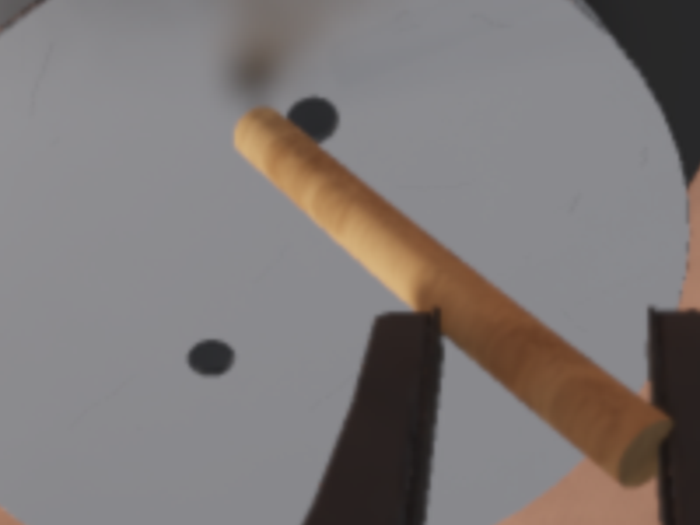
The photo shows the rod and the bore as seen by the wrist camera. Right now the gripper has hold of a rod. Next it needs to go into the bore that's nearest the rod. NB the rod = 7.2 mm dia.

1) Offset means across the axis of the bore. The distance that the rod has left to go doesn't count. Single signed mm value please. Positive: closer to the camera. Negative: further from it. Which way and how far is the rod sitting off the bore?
4
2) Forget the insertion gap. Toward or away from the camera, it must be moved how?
Away from the camera
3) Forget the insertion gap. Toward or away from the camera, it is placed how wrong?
Too much toward the camera
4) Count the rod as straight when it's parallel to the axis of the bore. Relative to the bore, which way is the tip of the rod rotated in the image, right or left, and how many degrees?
Left, 21 degrees
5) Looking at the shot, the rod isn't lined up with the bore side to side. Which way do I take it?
Right
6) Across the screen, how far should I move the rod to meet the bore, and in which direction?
7 mm to the right
